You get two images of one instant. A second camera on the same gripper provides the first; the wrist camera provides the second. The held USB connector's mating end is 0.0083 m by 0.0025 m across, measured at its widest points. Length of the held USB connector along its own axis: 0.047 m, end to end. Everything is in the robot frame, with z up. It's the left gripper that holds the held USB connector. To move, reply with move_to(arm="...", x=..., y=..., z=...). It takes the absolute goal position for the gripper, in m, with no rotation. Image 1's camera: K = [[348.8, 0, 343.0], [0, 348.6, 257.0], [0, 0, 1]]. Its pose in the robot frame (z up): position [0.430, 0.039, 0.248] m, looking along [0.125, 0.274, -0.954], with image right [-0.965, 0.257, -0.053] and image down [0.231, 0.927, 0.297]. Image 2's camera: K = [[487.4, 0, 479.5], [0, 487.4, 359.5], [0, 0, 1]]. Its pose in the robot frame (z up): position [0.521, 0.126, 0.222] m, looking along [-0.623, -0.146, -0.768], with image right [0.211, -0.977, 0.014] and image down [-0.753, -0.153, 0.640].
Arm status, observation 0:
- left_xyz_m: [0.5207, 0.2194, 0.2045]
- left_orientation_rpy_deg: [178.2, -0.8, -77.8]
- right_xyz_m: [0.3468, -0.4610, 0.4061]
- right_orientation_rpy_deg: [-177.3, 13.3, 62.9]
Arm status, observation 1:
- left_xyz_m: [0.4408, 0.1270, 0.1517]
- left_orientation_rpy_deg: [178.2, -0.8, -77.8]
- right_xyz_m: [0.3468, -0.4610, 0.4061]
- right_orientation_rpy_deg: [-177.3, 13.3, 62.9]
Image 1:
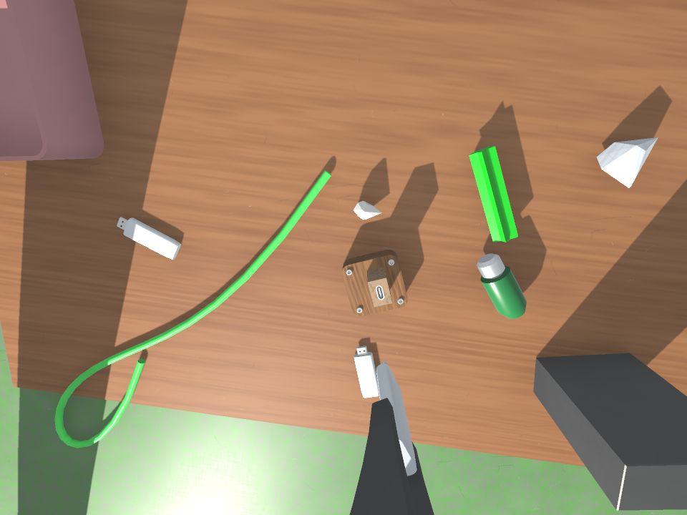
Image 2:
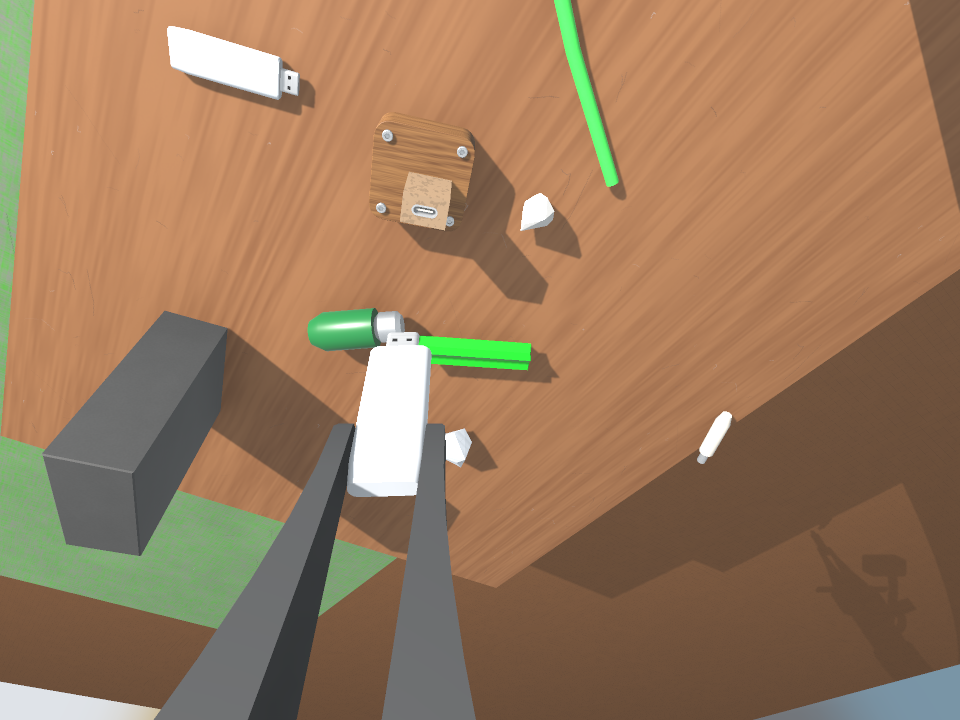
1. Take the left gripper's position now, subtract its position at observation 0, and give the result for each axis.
[-0.0799, -0.0924, -0.0528]
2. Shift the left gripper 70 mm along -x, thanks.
move_to(arm="left", x=0.3708, y=0.1270, z=0.1517)
